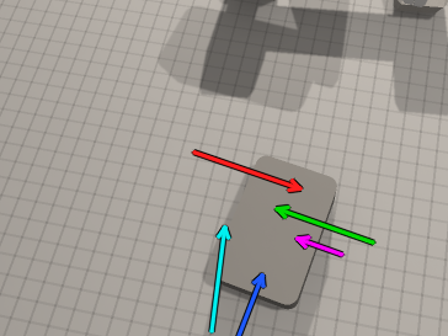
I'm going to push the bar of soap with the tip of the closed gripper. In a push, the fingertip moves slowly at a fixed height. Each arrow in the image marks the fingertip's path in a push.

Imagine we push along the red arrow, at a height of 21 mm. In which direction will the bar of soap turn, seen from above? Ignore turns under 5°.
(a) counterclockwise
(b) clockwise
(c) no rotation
b
